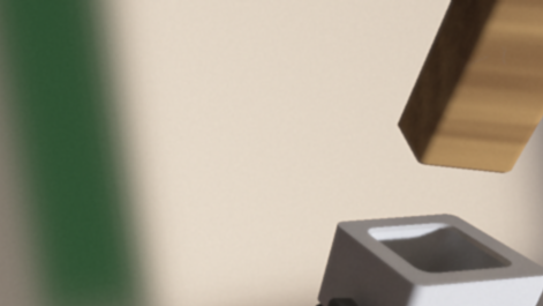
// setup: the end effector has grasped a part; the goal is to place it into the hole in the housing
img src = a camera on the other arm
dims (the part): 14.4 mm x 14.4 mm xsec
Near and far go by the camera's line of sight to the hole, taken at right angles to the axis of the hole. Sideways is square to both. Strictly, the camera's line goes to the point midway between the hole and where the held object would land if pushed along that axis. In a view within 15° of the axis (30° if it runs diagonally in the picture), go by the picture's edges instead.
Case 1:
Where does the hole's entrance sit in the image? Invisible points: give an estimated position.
[436, 246]
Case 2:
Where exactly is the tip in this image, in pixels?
[450, 148]
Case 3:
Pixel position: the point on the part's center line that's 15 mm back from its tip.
[495, 58]
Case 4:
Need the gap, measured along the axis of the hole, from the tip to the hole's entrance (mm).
12.6
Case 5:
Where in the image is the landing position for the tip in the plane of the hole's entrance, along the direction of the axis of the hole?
[426, 218]
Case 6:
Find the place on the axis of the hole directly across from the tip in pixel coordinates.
[463, 172]
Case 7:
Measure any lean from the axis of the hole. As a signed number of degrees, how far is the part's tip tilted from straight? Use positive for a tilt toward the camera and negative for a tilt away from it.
-7°
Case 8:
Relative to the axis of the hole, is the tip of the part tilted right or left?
left
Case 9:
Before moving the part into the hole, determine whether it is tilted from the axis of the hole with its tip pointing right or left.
left
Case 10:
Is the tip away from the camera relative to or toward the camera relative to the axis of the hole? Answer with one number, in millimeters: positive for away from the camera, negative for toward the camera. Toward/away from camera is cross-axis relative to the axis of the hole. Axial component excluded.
10.9
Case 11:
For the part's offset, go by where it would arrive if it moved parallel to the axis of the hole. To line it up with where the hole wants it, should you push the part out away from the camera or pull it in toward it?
Pull in
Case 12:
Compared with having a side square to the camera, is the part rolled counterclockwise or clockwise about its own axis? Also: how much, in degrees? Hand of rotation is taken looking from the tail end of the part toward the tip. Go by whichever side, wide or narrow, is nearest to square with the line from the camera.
26° counterclockwise
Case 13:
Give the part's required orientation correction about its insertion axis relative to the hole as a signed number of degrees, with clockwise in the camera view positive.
-18°
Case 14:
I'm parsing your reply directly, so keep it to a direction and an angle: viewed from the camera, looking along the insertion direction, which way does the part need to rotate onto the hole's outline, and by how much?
counterclockwise 18°
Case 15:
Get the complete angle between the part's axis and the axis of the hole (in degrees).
10
